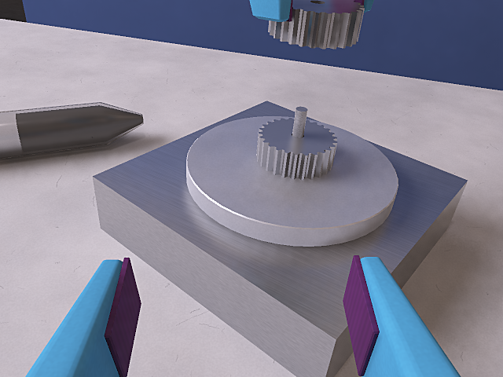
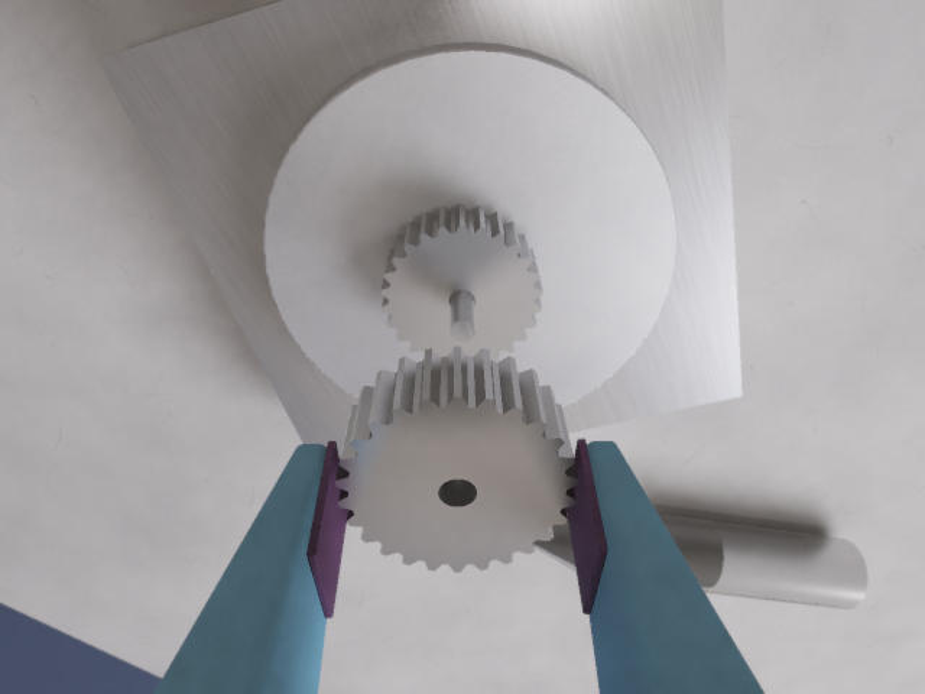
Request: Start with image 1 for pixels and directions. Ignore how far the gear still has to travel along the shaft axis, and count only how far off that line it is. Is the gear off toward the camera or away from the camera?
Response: away from the camera
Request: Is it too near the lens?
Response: No
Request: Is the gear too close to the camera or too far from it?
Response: Too far
